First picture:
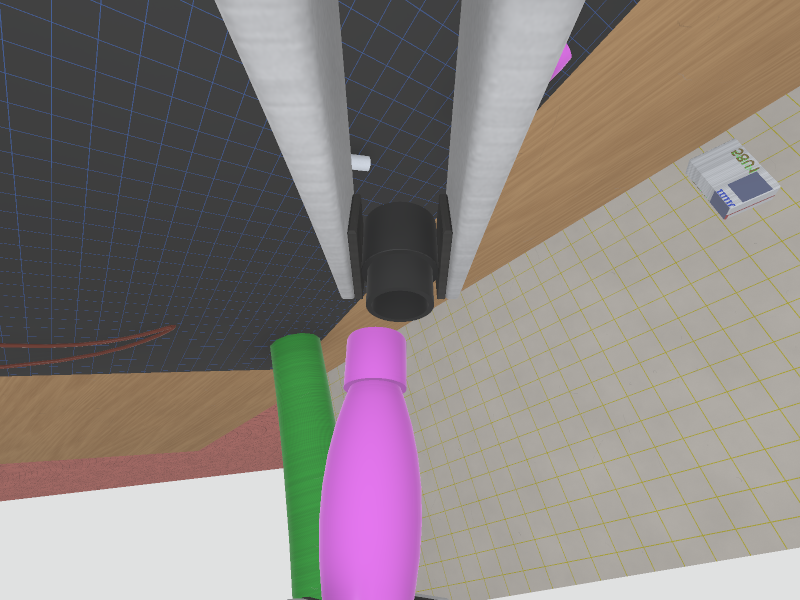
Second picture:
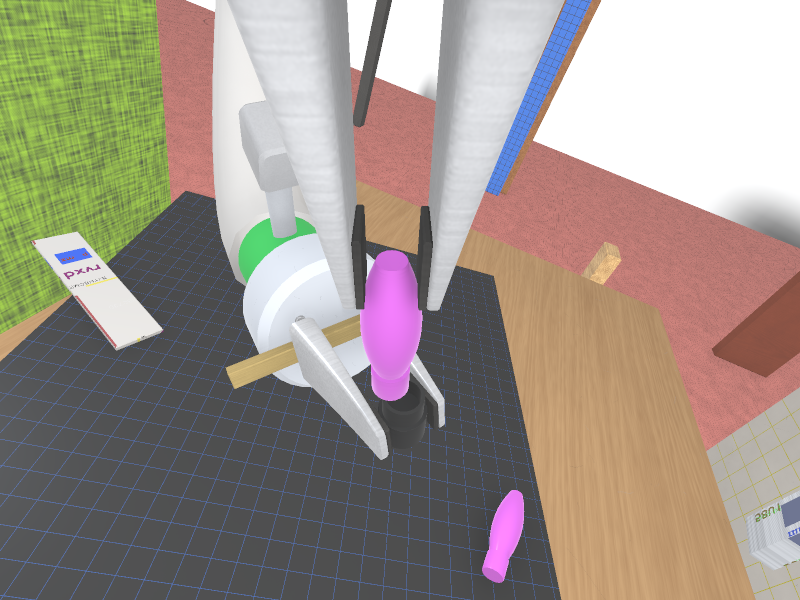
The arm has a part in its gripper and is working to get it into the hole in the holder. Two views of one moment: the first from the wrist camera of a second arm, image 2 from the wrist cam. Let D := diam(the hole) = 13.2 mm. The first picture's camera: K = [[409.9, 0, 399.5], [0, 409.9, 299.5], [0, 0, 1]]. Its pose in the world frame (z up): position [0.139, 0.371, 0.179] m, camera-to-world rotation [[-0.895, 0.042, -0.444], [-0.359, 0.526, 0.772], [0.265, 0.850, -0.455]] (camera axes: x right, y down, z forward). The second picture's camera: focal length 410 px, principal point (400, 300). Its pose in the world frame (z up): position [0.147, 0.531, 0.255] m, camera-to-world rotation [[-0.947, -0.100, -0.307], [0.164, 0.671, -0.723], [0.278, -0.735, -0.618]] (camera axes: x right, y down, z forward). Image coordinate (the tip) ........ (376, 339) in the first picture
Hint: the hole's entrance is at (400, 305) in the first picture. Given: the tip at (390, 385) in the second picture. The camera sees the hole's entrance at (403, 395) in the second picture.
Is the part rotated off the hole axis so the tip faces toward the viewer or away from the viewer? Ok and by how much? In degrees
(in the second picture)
0.0°
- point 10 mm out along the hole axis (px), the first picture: (400, 345)
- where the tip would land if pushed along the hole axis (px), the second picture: (390, 399)
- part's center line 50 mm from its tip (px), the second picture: (391, 279)
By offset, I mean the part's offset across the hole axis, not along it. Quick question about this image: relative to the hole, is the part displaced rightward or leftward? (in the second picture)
It's displaced leftward.
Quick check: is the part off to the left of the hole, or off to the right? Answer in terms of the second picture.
It's off to the left.
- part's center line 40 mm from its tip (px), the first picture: (369, 554)
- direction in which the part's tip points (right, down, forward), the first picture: [0.00, -0.86, 0.52]
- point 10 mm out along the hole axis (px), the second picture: (404, 379)
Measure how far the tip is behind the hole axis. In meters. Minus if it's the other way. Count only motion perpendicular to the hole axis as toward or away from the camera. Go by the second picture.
-0.0018
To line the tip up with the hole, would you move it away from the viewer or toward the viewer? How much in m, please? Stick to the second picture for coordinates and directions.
away, 0.0018 m
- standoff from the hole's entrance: 0.0092 m
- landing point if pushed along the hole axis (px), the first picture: (378, 303)
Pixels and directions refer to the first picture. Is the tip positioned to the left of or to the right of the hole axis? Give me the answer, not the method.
left
